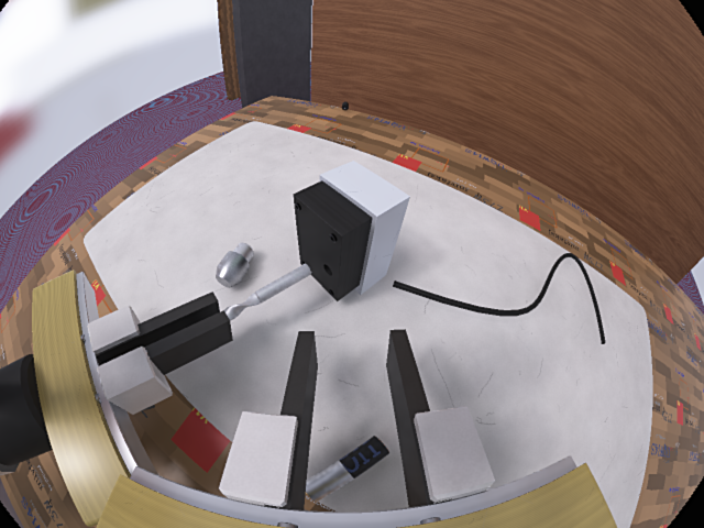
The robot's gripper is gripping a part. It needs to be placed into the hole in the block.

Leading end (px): (308, 268)
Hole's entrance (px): (327, 270)
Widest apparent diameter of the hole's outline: 13 px
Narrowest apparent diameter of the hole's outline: 5 px
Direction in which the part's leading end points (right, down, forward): [0.78, -0.45, 0.43]
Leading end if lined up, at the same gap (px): (317, 277)
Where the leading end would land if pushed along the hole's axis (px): (319, 261)
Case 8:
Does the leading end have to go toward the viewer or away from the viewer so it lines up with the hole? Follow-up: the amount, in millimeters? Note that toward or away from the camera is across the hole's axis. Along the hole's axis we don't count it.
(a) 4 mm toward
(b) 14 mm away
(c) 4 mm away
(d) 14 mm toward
a
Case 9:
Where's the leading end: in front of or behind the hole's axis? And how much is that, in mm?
Behind, 4 mm
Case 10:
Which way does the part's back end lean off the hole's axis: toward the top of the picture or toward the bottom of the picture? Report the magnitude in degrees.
Up, 3°
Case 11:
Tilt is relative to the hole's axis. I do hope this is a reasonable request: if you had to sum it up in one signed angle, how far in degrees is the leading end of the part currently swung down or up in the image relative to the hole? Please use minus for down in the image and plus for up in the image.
-3°
